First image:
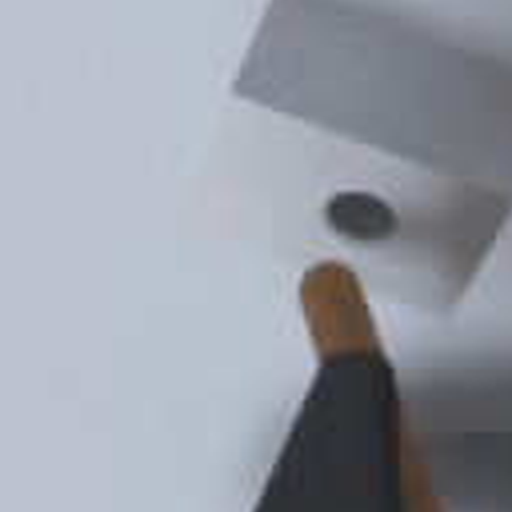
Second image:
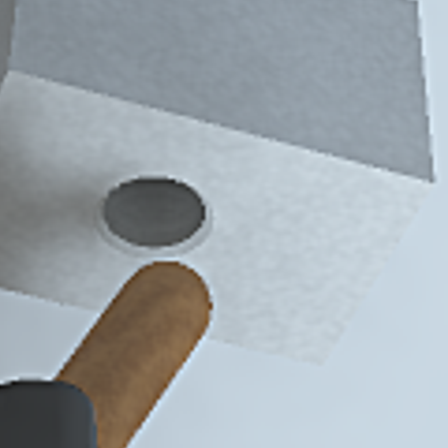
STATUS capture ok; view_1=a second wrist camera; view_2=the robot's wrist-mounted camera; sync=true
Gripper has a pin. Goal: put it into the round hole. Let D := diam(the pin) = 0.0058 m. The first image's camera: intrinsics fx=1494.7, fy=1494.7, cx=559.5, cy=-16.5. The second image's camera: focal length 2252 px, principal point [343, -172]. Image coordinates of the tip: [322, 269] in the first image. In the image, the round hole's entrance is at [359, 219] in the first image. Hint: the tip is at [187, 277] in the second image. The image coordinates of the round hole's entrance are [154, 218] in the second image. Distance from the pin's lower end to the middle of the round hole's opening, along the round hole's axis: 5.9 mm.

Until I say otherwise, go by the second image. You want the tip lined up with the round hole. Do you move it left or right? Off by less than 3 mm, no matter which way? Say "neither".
neither
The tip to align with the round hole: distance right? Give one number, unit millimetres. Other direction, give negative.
-2.2
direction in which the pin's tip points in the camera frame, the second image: [0.42, -0.52, 0.74]
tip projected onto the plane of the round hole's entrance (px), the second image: [188, 208]
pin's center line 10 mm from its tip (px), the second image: [106, 390]
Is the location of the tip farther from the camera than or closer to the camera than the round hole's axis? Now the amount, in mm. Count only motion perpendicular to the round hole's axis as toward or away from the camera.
closer, 1.1 mm
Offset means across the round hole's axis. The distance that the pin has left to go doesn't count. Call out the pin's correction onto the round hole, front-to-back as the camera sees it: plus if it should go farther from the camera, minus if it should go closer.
+1.1 mm
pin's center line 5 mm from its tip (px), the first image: [335, 309]
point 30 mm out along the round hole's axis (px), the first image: [277, 487]
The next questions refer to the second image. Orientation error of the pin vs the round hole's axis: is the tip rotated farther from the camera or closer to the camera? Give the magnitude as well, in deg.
0°
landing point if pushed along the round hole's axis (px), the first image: [336, 224]
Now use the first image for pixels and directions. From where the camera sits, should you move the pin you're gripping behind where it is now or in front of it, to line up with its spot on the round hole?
In front
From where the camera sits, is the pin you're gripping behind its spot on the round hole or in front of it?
Behind
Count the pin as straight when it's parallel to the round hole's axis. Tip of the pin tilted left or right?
Left
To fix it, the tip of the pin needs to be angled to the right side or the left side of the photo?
It needs to be angled to the right side.
